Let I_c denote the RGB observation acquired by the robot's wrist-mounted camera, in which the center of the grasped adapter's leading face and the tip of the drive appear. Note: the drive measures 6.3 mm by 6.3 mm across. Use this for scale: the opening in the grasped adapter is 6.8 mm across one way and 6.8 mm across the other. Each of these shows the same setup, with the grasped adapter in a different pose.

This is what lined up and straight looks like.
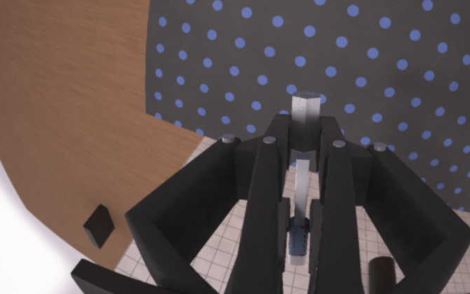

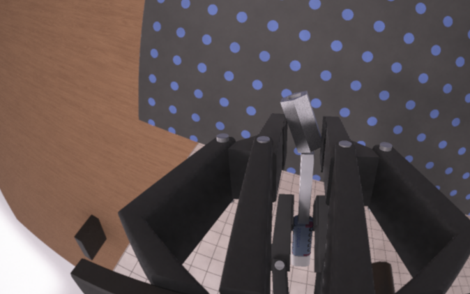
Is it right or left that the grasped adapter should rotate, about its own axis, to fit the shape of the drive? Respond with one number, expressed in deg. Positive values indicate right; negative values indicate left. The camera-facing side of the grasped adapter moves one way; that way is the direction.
+2.1
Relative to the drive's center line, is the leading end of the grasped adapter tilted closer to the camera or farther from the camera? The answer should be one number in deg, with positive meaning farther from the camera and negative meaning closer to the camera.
+1.2
